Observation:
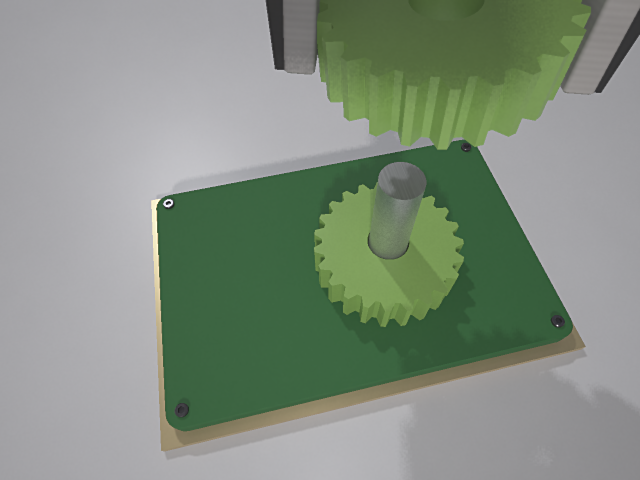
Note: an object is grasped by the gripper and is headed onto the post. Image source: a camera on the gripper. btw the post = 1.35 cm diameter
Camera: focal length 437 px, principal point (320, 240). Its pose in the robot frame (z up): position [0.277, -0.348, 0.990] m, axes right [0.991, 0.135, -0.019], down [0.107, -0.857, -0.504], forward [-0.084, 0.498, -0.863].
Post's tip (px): (402, 180)
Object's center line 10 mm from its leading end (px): (442, 19)
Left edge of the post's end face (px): (378, 175)
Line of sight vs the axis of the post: 39 degrees
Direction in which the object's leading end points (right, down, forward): [0.09, 0.51, 0.86]
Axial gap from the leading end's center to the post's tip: 33.4 mm
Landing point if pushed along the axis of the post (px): (411, 160)
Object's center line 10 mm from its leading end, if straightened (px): (445, 19)
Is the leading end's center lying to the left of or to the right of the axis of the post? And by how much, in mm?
Right, 1.2 mm
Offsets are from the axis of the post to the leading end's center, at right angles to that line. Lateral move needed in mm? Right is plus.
-1.2 mm
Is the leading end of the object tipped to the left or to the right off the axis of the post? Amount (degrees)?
Right, 4 degrees
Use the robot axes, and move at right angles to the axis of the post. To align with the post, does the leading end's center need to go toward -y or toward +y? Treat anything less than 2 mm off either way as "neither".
-y
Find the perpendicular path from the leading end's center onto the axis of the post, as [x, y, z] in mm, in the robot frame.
[-2.3, -7.6, 0.0]
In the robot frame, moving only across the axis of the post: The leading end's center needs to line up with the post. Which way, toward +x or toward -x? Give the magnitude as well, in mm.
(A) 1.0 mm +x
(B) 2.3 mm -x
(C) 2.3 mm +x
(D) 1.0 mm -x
B
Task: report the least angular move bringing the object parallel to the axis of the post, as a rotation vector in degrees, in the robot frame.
[0, 4, 0]
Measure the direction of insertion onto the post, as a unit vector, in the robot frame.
[0.00, 0.00, -1.00]
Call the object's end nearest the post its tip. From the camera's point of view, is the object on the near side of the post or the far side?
The far side.
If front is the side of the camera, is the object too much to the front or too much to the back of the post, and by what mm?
Too much to the back, 7.8 mm.
